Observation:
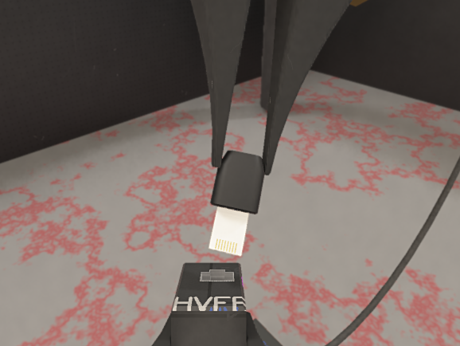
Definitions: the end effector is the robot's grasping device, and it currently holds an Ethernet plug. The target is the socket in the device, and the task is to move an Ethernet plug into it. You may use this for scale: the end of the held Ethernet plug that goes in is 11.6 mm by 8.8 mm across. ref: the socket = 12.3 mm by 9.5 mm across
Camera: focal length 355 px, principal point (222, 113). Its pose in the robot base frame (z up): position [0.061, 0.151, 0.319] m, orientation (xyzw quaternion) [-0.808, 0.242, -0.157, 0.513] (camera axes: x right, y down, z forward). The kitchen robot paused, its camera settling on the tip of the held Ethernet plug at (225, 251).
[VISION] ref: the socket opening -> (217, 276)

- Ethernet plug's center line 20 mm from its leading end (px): (236, 196)
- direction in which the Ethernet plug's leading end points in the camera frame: [-0.21, 0.94, -0.27]
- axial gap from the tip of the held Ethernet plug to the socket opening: 0.013 m
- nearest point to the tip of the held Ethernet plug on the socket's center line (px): (217, 243)
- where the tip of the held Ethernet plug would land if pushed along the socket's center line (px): (225, 286)
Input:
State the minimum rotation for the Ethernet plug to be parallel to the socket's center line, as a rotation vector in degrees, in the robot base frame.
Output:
[7, -18, 5]
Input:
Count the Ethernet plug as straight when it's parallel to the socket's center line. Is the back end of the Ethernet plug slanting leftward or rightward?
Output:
It slants rightward.
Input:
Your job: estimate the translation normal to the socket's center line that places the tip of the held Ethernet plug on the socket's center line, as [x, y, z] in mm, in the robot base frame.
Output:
[1.5, 7.8, -3.5]
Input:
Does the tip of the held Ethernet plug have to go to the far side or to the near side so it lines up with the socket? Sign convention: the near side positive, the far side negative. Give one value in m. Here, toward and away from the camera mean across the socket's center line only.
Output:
-0.008
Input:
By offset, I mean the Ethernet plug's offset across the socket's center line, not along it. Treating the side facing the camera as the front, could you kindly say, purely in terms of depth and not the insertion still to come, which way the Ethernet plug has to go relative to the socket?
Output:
Toward the back
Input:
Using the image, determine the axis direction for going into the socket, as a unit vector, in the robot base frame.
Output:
[-0.23, -0.36, -0.91]
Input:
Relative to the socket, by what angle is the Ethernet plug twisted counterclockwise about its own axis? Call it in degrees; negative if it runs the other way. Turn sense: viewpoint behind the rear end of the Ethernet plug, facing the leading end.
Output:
-6
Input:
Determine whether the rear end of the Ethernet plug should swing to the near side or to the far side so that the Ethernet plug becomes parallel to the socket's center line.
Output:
near side
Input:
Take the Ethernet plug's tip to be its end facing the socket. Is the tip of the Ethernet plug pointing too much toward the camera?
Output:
Yes
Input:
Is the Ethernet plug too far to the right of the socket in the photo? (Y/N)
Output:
Y
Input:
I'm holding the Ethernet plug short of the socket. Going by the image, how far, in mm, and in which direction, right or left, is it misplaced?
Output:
3 mm, right
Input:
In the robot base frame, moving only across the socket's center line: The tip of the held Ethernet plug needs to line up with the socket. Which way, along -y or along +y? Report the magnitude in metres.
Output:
0.008 m +y
